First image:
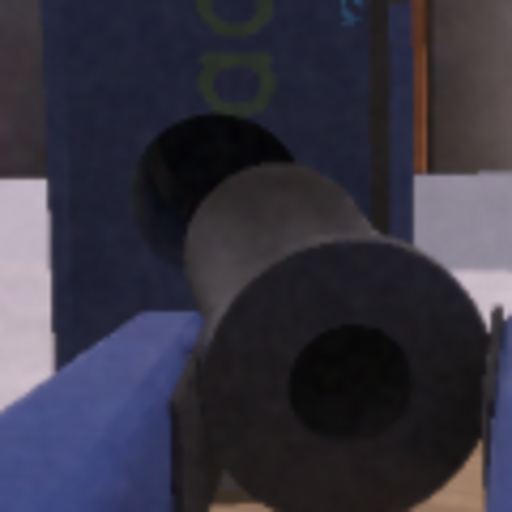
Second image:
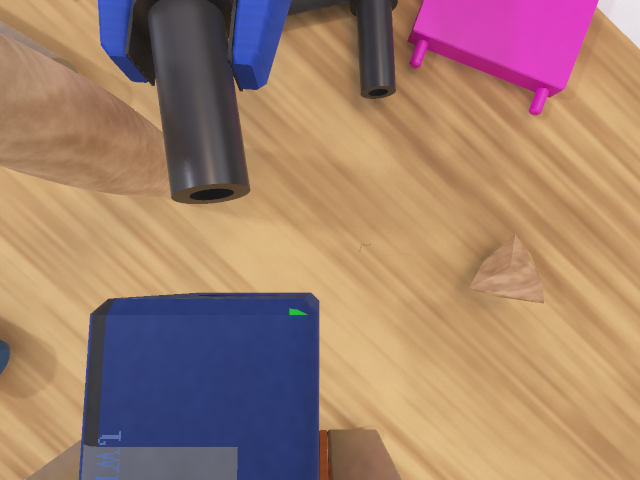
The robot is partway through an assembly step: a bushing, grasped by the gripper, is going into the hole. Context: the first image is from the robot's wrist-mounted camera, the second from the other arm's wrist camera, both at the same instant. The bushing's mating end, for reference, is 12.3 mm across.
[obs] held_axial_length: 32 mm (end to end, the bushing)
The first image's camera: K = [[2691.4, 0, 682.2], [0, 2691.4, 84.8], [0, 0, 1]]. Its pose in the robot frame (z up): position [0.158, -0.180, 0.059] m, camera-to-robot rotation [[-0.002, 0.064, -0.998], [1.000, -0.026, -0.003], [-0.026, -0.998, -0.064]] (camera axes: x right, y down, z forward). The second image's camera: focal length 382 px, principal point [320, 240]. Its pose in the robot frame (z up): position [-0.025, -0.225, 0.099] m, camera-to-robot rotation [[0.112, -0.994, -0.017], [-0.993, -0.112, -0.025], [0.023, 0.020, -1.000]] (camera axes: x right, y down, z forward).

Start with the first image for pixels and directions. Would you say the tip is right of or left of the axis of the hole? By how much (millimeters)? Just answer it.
5 mm right
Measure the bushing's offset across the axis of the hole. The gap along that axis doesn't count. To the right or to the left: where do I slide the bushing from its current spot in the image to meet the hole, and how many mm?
To the left, 5 mm
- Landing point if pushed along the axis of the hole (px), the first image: [285, 196]
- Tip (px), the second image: [212, 194]
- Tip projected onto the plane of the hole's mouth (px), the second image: [208, 295]
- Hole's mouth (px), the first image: [216, 197]
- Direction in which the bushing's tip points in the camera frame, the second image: [0.16, 0.98, -0.09]
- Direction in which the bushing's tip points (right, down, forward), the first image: [-0.27, -0.17, 0.95]
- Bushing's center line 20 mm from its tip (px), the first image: [319, 329]
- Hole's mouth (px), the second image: [240, 295]
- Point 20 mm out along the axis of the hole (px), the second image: [243, 169]
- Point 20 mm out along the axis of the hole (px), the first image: [198, 270]
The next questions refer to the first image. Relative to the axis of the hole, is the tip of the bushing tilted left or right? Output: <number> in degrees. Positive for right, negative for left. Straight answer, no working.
-9
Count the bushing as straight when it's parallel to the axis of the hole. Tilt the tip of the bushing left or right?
Right
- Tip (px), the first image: [276, 252]
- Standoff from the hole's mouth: 16 mm
